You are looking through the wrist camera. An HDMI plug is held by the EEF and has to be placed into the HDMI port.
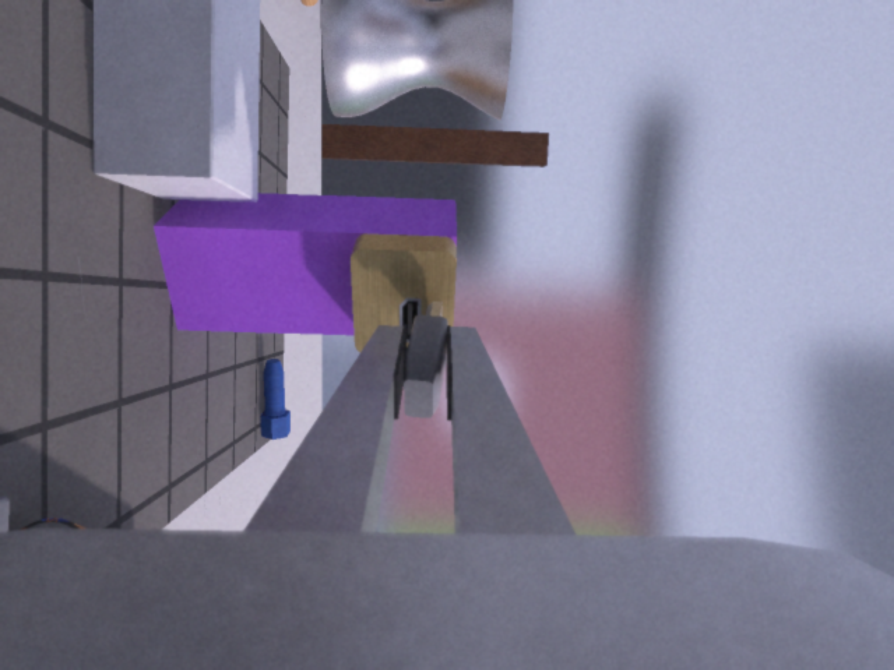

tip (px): (434, 319)
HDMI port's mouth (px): (410, 320)
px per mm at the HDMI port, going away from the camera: 2.7
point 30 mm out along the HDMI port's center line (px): (404, 378)
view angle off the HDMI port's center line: 32 degrees
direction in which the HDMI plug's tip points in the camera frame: [0.10, -0.61, 0.79]
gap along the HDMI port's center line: 3 mm
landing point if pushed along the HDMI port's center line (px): (434, 314)
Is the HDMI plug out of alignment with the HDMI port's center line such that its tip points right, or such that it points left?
right
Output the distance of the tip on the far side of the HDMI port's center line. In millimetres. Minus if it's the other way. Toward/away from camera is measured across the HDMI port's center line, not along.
-3
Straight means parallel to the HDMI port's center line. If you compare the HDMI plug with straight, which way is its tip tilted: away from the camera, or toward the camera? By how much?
Toward the camera, 5 degrees
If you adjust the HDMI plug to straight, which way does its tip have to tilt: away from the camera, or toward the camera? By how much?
Away from the camera, 5 degrees
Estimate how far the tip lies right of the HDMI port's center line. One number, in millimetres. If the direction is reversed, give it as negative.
8
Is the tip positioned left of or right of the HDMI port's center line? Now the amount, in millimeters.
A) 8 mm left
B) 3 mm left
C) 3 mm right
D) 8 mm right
D
